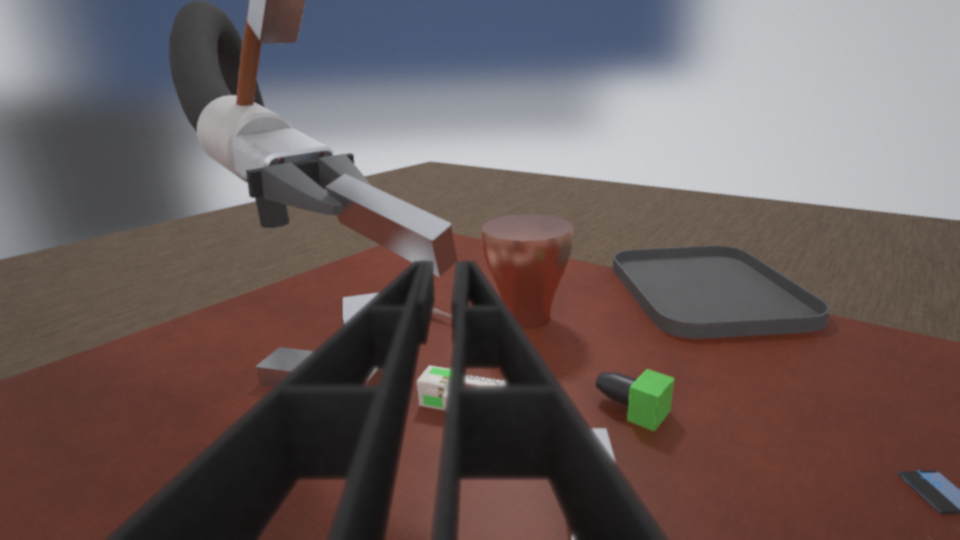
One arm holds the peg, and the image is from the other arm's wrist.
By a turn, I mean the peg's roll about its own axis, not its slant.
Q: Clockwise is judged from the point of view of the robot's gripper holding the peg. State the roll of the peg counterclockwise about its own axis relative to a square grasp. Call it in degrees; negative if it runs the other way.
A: -19.6

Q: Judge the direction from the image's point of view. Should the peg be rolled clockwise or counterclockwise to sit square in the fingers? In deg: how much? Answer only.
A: clockwise, 19.6 degrees

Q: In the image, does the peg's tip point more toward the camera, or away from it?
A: toward
